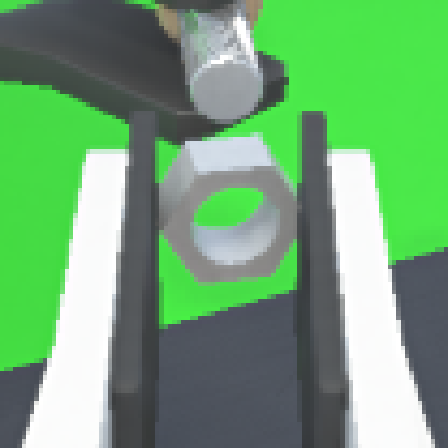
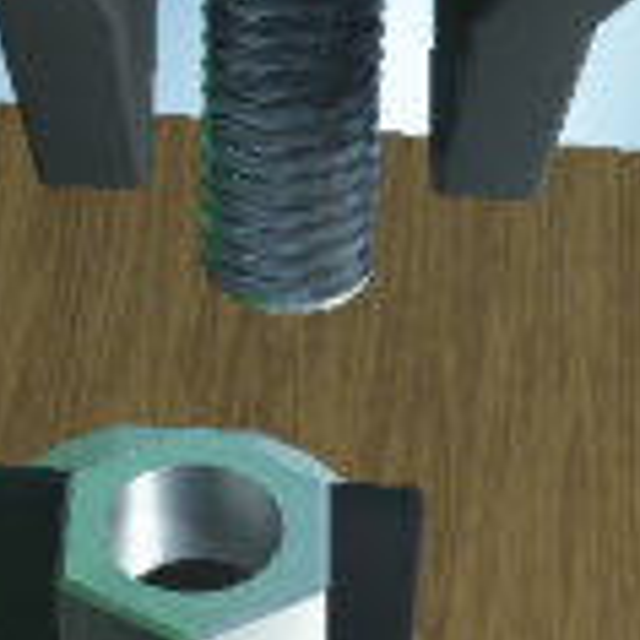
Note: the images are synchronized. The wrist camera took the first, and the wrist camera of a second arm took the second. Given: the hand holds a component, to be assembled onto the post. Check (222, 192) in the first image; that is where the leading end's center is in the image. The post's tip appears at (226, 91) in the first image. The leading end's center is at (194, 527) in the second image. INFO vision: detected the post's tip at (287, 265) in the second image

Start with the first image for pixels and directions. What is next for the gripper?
Tilt the component's back end 6.0 degrees left, pivoting on its leading end. Shift the component 1.8 mm right and 2.9 mm to the near side. Then guide it straight on.
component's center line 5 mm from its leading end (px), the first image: (235, 225)
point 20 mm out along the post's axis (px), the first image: (251, 218)
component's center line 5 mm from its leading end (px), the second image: (195, 619)
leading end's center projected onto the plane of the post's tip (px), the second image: (194, 285)
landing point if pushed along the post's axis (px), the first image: (210, 126)
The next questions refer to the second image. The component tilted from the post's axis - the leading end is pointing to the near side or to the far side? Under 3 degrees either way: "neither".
near side
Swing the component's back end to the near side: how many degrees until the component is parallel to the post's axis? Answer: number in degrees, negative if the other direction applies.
6.1
